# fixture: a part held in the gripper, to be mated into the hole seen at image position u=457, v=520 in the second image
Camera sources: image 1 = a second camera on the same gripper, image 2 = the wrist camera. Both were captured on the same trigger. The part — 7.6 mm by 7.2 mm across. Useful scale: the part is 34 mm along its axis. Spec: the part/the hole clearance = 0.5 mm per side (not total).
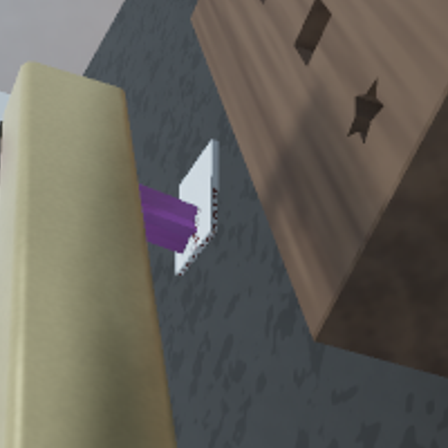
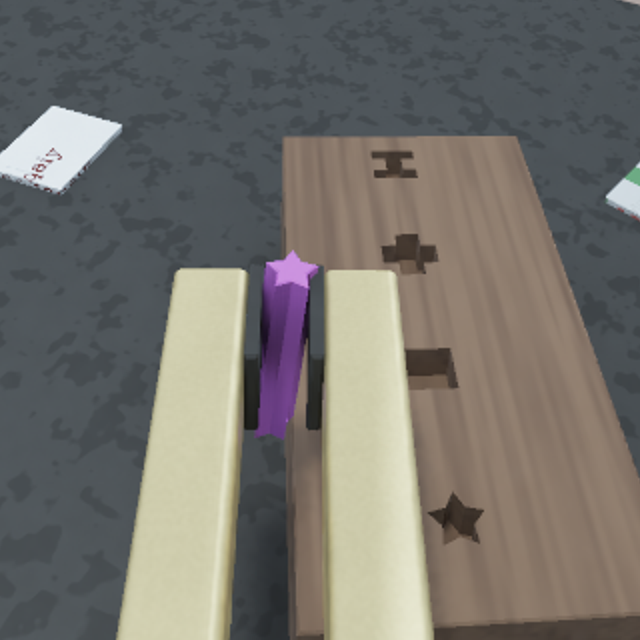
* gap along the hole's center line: 11.6 mm
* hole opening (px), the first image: x=365, y=111
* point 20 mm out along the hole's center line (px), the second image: x=472, y=441
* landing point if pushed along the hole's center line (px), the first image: x=258, y=250
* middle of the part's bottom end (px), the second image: x=269, y=422
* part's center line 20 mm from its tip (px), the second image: x=282, y=336
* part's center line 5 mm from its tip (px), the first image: x=158, y=219
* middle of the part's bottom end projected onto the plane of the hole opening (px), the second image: x=268, y=466
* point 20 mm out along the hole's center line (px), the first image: x=226, y=67

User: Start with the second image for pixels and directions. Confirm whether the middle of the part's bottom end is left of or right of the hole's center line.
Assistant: left

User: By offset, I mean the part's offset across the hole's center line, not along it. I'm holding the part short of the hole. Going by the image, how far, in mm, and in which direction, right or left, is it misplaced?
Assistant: 31.6 mm, left
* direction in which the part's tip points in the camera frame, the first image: [0.91, 0.36, 0.20]

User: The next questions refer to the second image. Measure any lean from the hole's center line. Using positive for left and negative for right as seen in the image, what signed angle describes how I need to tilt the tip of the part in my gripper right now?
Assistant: -5°

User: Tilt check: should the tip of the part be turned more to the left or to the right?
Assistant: right

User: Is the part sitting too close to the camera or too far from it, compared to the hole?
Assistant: Too far

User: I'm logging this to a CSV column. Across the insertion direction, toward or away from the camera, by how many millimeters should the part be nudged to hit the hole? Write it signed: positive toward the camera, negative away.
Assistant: 5.3
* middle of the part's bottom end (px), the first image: x=188, y=230
